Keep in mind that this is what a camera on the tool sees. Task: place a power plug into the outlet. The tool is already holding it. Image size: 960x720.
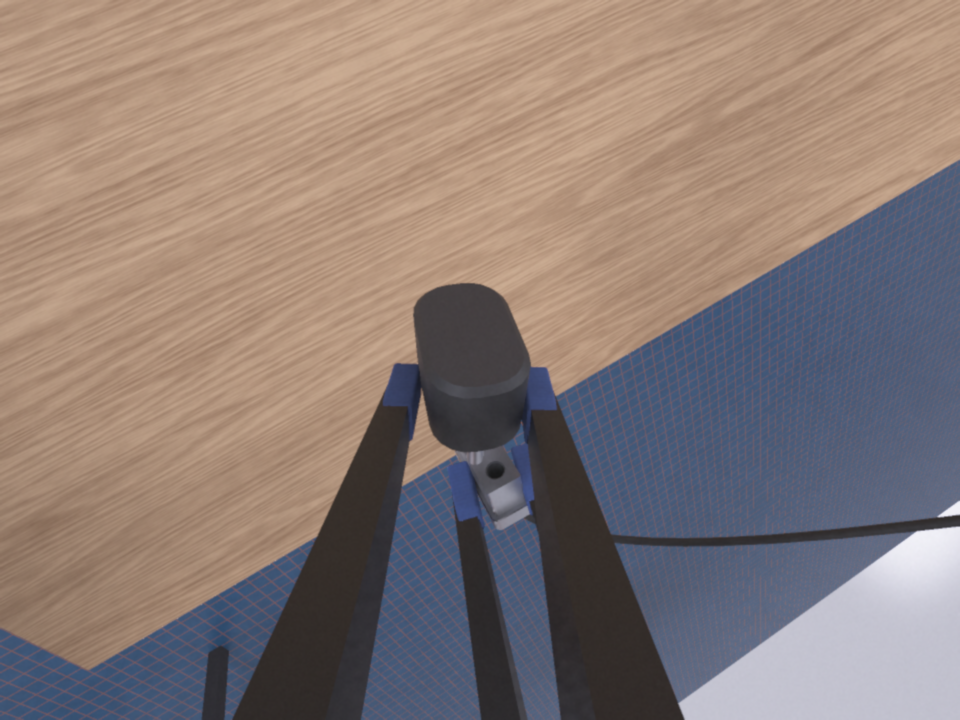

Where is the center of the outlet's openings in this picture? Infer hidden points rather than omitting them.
(480, 445)

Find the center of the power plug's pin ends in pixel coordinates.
(467, 429)

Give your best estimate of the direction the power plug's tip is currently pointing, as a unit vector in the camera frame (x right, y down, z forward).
[-0.02, 0.68, 0.74]

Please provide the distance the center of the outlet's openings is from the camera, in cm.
14.3 cm

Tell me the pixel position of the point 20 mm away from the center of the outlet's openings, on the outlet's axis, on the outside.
(467, 408)

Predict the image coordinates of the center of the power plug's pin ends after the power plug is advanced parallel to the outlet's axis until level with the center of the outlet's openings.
(474, 450)

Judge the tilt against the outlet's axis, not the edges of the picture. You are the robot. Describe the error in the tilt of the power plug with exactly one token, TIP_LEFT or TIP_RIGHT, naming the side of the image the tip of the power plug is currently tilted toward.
TIP_LEFT

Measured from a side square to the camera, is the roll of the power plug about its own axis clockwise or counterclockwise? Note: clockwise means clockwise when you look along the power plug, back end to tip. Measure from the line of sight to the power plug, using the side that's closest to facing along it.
counterclockwise

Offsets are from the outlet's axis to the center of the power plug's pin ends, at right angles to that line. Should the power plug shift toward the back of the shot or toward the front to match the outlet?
Toward the back

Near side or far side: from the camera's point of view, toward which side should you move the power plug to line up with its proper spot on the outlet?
Far side

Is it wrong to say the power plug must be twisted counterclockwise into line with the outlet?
No

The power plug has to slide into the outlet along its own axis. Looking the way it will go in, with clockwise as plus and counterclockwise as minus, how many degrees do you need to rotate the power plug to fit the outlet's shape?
-13°

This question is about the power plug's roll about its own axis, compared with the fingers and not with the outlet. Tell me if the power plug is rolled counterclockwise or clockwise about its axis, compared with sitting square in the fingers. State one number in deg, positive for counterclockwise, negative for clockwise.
14
